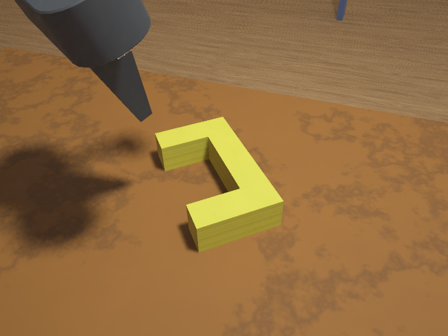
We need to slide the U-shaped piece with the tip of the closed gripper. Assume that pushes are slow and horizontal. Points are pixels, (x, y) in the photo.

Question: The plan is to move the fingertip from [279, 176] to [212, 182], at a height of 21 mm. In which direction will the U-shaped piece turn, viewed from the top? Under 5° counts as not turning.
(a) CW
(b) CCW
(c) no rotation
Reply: a
